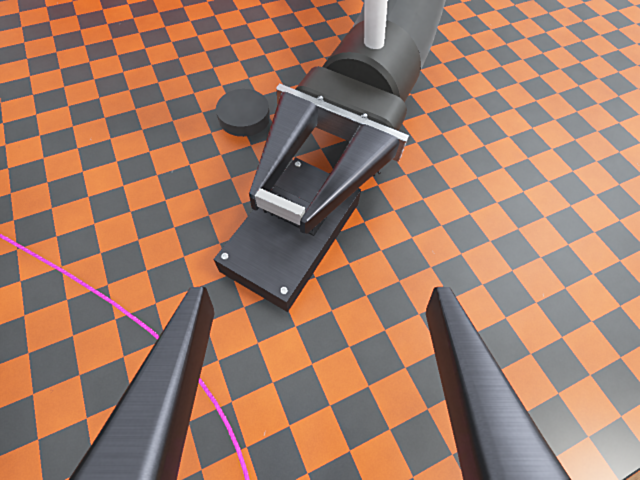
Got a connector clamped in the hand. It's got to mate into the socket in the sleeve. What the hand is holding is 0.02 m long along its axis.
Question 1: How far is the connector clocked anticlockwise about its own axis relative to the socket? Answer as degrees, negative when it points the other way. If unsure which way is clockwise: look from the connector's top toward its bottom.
4
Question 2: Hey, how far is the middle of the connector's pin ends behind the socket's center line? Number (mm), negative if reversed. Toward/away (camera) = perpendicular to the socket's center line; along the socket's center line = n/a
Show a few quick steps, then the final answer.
Bottom at (282, 219), socket at (293, 204)
Gap along the axis ≈ 4.2 mm
Pushed straight in, it lands at (282, 222)
Its miss has a component of 17.6 px toward the viewer
Scale that way ≈ 1.27 px/mm
Offset = 17.6 / 1.27 = 13.9 mm
Answer: -13.9
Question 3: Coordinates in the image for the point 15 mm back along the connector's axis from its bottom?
(280, 206)
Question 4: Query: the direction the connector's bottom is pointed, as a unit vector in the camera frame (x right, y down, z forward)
[-0.01, 0.48, 0.88]
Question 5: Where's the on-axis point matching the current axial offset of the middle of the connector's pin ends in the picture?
(293, 200)
